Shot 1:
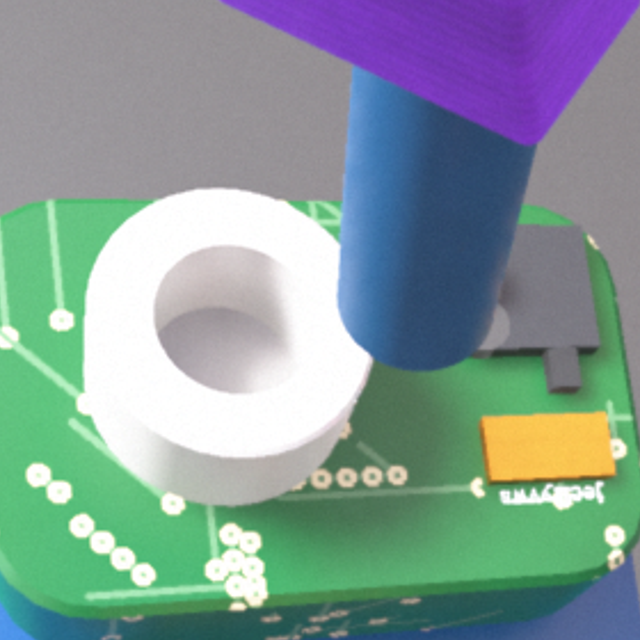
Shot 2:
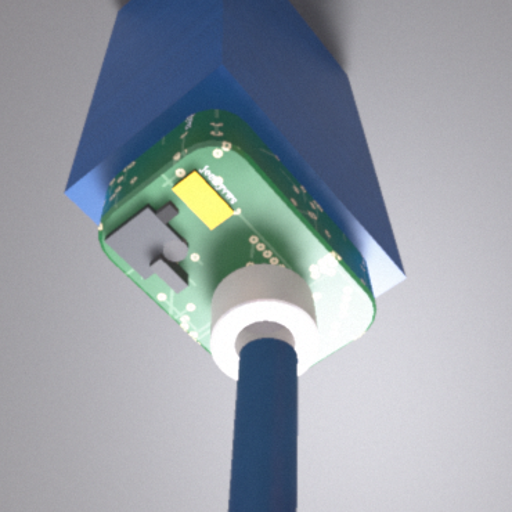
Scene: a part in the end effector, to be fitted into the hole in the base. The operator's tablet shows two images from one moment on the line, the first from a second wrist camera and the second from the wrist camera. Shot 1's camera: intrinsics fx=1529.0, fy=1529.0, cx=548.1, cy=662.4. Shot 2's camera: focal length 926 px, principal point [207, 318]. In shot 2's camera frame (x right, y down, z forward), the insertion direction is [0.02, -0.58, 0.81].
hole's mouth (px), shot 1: [235, 318]
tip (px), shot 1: [415, 302]
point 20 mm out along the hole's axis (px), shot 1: [273, 166]
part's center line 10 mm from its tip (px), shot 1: [433, 191]
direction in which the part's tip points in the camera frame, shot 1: [-0.17, 0.34, 0.92]
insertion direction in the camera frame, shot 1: [-0.29, 0.20, 0.94]
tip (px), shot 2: [268, 357]
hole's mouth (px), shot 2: [264, 345]
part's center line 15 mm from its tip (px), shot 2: [265, 437]
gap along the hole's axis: 16.3 mm
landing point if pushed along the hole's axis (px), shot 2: [264, 297]
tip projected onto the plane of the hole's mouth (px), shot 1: [364, 403]

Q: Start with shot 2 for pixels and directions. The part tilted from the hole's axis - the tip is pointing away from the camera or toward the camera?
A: toward

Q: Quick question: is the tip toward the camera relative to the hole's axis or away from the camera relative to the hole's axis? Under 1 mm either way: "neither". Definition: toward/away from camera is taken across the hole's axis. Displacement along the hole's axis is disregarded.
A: toward

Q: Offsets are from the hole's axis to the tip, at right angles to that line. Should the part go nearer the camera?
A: No

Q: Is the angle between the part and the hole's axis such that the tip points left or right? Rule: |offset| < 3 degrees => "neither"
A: right

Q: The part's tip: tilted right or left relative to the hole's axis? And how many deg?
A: 4 degrees right
